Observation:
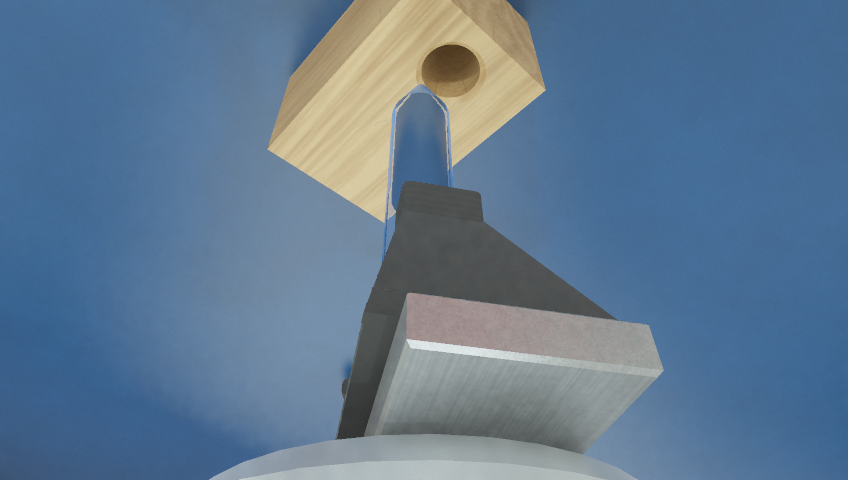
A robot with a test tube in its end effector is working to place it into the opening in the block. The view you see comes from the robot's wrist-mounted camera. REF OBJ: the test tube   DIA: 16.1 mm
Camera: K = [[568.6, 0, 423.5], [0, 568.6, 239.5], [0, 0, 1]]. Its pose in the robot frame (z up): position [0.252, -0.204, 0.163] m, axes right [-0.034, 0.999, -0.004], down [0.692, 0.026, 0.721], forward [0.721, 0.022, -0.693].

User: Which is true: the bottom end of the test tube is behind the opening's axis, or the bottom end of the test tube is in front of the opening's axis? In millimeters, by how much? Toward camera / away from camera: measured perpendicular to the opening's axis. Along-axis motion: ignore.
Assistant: In front, 2.1 mm

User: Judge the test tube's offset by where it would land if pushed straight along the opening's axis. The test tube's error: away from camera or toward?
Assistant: Toward the camera.

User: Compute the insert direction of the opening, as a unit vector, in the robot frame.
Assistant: [0.00, 0.00, -1.00]

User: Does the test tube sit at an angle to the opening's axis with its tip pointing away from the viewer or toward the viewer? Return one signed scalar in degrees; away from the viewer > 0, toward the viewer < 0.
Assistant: 0

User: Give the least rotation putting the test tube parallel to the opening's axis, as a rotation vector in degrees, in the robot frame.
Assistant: [0, 0, 0]

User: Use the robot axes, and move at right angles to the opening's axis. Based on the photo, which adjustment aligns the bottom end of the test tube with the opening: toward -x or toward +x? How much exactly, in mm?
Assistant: +x, 1.4 mm
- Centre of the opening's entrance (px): (450, 74)
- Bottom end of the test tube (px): (420, 90)
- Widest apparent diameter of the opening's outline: 59 px
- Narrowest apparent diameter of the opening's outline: 53 px
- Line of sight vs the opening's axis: 30°
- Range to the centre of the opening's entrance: 18.6 cm
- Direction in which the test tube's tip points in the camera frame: [0.00, -0.72, 0.70]
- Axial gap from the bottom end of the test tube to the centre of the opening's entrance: 11.9 mm
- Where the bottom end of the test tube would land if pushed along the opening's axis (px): (421, 69)
